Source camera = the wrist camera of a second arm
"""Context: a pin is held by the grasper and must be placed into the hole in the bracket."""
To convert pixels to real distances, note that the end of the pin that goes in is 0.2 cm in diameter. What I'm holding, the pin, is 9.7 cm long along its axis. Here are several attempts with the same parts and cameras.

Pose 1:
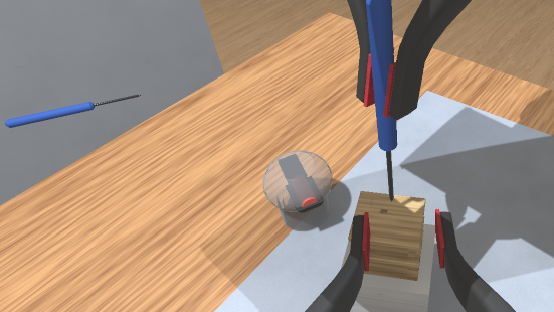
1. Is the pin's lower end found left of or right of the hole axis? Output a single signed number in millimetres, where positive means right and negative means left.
4
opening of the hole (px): (383, 211)

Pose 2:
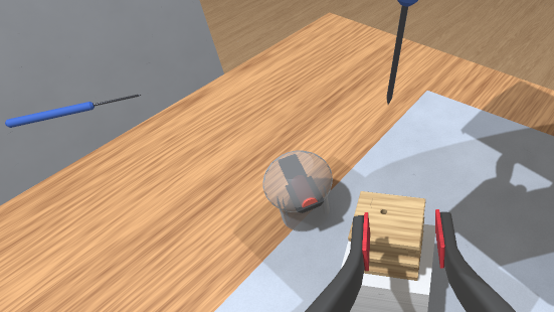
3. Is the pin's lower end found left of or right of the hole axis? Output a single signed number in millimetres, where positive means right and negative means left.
3
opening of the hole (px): (383, 211)

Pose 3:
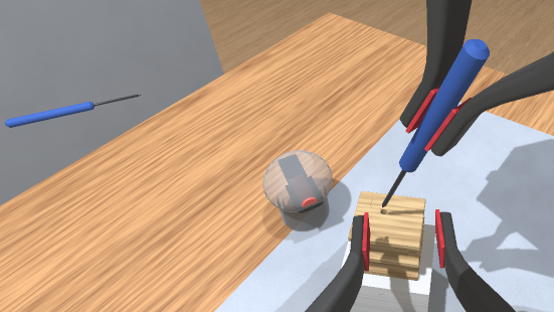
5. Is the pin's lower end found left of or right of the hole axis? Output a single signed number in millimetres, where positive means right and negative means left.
-1
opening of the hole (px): (383, 211)

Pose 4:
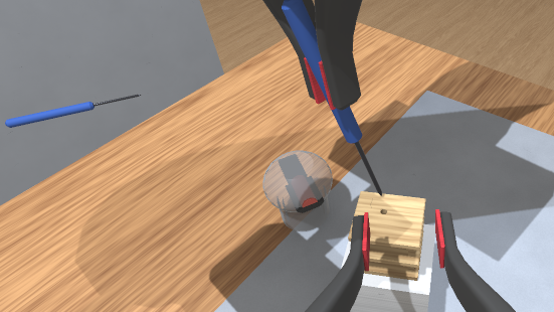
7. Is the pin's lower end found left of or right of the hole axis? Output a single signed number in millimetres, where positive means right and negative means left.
-1
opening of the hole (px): (383, 211)

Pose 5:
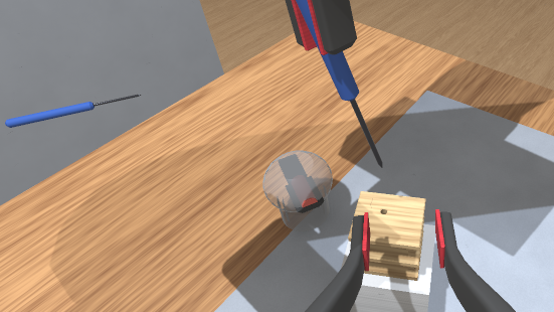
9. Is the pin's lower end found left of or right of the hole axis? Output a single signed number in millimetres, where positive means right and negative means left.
0
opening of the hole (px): (383, 211)

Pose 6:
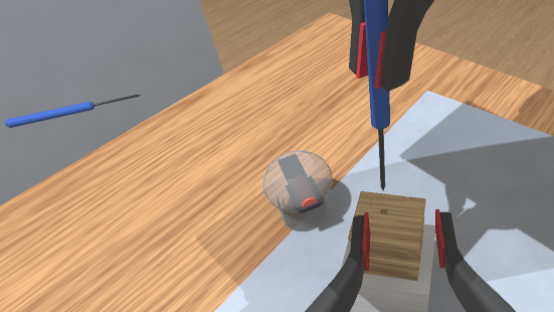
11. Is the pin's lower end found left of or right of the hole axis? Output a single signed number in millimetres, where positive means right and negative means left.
0
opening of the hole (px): (383, 211)

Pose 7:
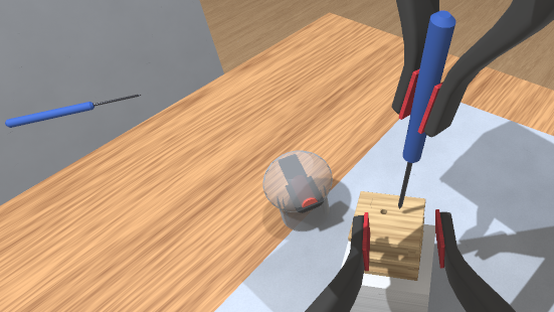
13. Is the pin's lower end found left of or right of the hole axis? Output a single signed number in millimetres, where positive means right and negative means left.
7
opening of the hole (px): (383, 211)

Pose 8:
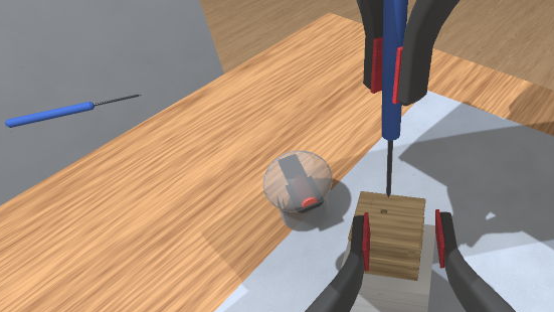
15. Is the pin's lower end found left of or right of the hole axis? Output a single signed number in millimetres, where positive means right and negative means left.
2
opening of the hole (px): (383, 211)
